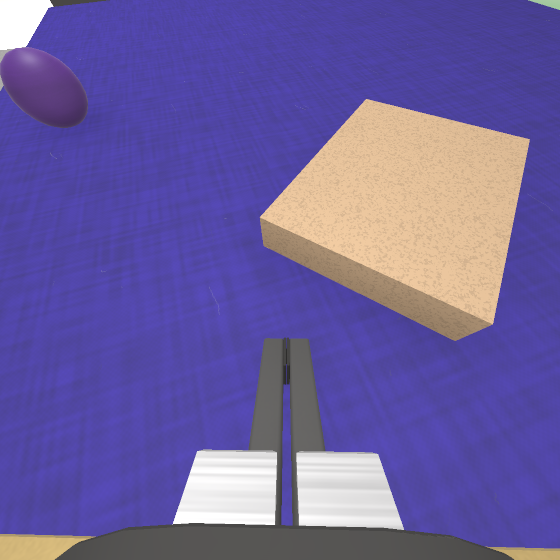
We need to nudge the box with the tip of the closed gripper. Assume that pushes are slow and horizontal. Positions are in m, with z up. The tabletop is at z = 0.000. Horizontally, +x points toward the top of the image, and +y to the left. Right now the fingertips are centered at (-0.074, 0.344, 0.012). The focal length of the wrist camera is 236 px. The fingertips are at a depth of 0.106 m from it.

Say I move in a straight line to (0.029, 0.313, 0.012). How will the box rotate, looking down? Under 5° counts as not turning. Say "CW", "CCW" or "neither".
CW
